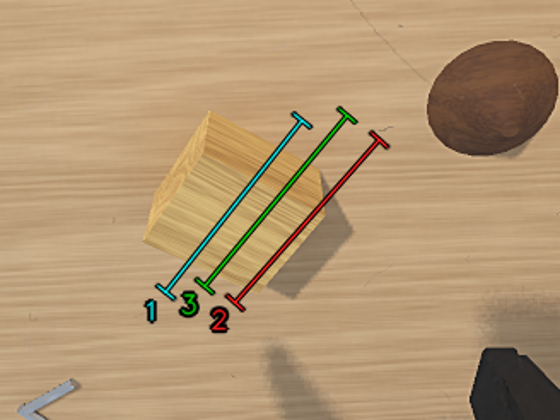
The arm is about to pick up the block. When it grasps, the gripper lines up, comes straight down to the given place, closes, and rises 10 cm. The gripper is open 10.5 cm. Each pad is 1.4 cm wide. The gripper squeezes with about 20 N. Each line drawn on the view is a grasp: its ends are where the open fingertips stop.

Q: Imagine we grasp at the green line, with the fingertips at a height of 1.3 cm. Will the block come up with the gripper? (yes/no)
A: yes
